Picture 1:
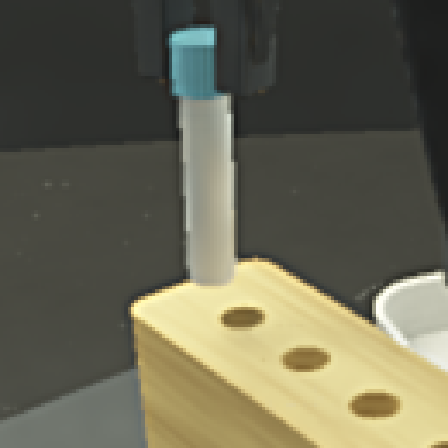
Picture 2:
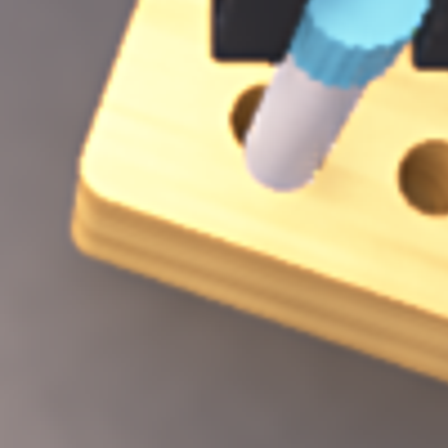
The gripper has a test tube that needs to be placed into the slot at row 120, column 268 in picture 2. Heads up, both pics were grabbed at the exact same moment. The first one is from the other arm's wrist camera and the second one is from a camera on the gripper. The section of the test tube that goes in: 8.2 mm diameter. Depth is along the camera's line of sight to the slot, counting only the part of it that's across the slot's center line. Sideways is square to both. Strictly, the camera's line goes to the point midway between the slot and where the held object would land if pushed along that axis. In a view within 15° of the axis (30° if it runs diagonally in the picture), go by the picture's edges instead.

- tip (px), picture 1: (212, 279)
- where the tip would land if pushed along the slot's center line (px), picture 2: (265, 182)
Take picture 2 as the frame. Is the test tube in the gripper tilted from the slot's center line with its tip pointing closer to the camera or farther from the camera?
closer
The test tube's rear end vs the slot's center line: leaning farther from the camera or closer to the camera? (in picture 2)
farther
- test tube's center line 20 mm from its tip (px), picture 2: (313, 92)
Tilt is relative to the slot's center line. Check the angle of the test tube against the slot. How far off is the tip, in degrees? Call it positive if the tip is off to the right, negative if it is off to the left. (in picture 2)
+1.6°
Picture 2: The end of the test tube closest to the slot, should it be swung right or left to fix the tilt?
It should be swung left.
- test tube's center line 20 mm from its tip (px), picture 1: (208, 174)
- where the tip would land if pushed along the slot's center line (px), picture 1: (217, 333)
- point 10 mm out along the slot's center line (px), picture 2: (282, 95)
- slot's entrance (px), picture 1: (242, 317)
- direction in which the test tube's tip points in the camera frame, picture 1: [0.04, 0.84, 0.55]
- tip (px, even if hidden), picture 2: (280, 157)
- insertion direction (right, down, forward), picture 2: [0.03, 0.16, 0.99]
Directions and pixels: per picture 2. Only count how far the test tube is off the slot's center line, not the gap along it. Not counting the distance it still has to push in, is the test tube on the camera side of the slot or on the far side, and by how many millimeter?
On the camera side, 6.4 mm.
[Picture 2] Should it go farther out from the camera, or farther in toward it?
Farther out from the camera, 6.4 mm.
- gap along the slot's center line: 11.1 mm
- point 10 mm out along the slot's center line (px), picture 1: (238, 269)
